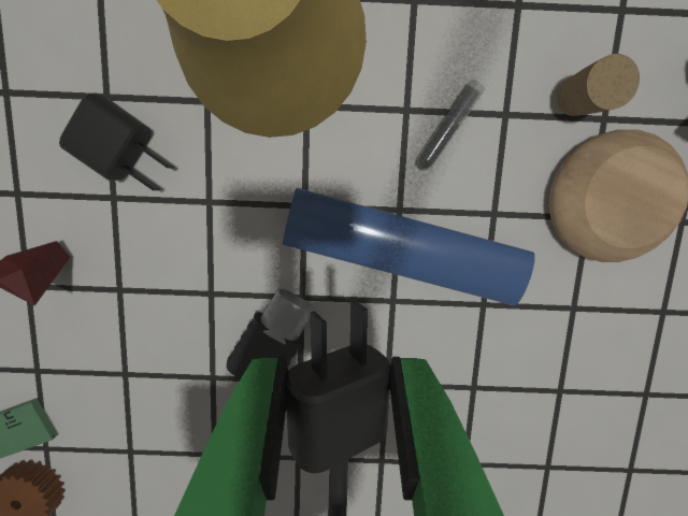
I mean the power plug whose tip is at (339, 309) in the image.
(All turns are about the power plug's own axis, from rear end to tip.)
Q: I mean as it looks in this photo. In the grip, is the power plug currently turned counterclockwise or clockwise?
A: counterclockwise
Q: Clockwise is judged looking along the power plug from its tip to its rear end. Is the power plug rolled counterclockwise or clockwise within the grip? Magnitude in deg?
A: 31.0° counterclockwise
